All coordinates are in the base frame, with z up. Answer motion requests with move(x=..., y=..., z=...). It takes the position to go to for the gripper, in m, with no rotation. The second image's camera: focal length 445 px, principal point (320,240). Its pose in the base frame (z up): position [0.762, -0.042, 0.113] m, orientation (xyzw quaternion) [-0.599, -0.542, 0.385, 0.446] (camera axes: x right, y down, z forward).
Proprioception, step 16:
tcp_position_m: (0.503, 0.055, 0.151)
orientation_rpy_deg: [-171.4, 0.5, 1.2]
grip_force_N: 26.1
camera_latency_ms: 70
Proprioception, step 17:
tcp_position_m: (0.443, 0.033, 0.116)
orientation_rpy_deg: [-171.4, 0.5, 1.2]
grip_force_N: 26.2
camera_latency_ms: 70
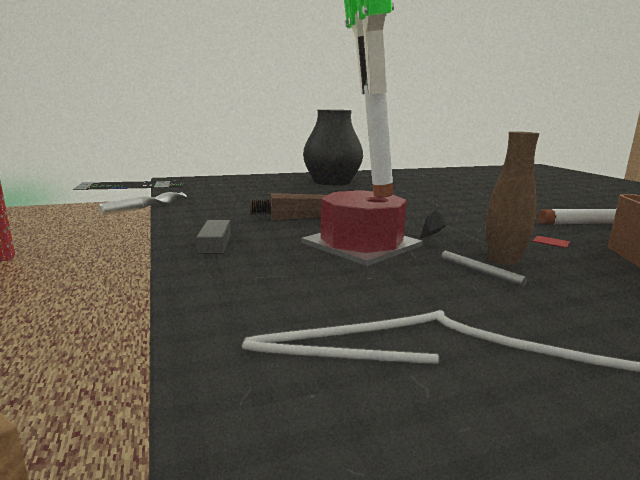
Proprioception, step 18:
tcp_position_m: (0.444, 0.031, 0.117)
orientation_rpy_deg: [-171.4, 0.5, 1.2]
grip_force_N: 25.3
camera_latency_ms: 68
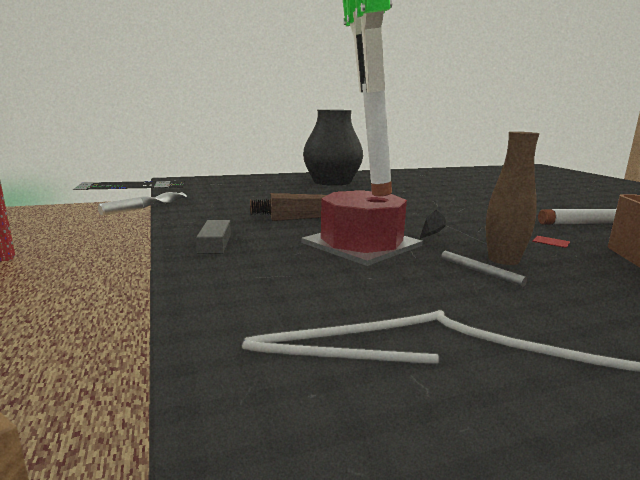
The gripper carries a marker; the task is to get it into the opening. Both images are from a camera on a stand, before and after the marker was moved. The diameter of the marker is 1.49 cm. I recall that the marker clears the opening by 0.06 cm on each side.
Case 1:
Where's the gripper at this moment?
(0.444, 0.031, 0.117)

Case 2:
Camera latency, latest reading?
68 ms
